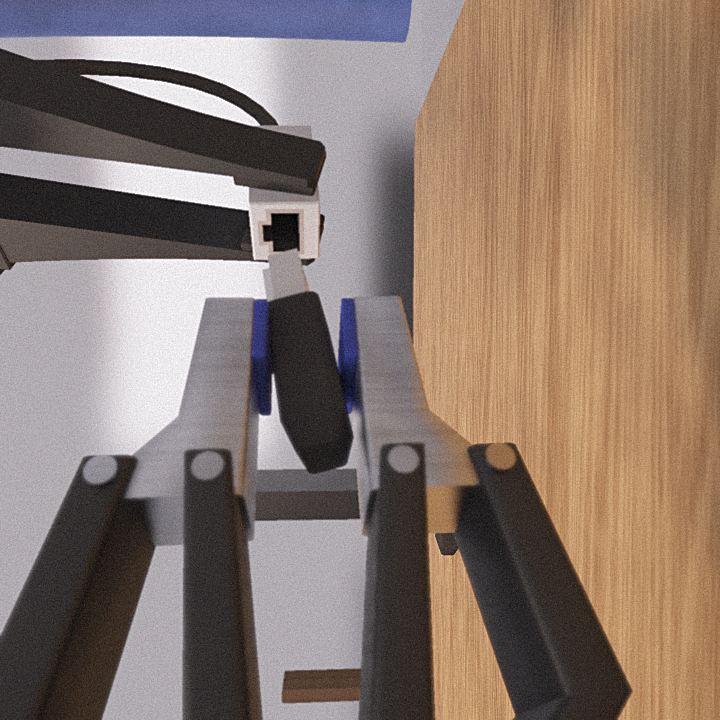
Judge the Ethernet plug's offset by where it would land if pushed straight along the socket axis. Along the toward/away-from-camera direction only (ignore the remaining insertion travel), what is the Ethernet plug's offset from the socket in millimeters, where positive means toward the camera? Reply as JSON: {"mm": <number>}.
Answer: {"mm": 1.9}
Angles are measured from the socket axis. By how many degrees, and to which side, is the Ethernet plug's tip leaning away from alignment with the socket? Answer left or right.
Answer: 5.0 degrees, left
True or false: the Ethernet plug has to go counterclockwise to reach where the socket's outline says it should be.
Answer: False.
